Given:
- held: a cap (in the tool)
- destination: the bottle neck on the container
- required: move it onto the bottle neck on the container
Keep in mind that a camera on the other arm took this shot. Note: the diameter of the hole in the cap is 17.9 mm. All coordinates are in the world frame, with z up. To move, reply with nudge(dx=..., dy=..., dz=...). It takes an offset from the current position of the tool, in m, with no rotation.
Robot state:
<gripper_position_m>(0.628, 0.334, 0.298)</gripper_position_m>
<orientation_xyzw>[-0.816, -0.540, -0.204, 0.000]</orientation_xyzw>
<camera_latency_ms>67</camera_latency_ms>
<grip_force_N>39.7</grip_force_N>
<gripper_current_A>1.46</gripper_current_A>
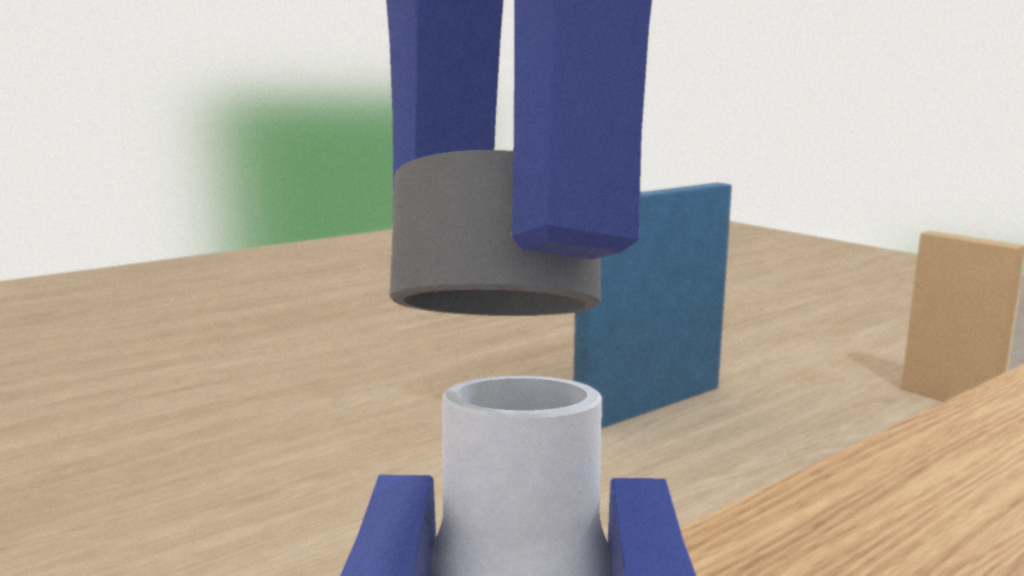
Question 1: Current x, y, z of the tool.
(0.628, 0.334, 0.298)
